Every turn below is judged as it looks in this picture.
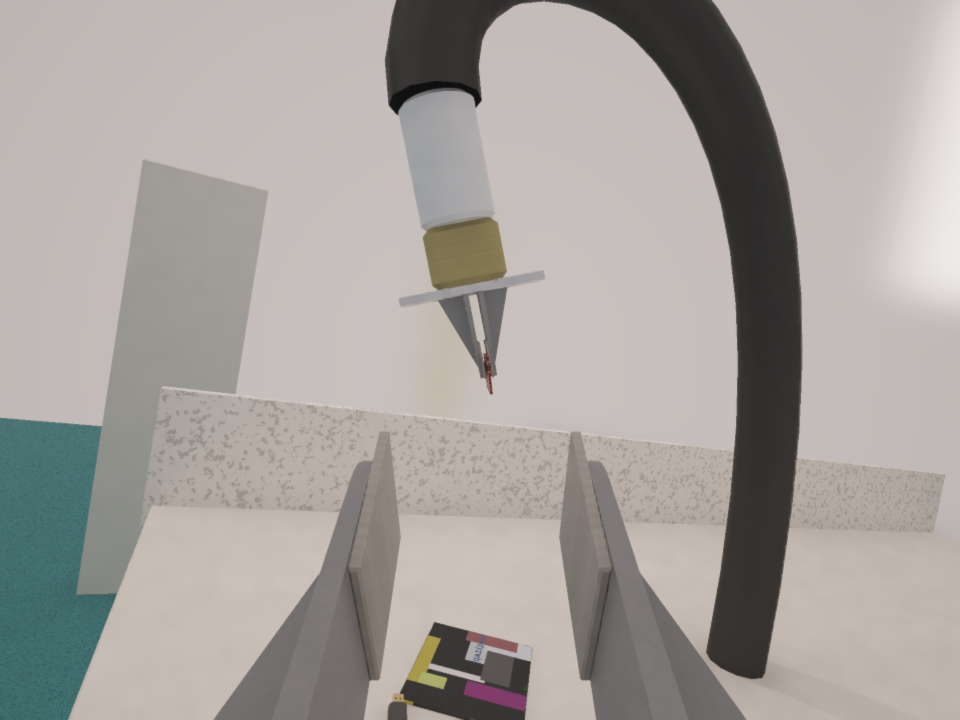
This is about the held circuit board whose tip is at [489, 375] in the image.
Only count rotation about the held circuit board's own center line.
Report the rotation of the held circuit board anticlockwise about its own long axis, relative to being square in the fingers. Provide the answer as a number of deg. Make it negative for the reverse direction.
-5

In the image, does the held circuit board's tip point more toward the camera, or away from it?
toward

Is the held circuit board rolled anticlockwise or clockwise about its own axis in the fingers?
clockwise
